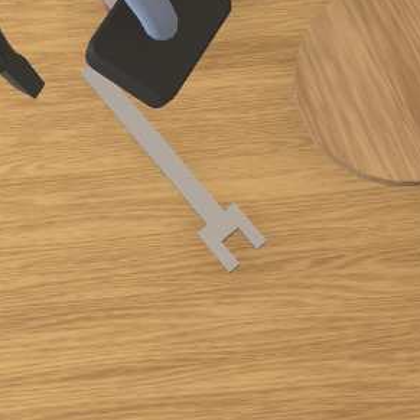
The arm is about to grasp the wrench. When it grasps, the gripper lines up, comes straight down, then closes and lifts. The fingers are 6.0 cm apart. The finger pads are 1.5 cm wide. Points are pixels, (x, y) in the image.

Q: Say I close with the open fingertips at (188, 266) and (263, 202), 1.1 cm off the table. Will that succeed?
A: No
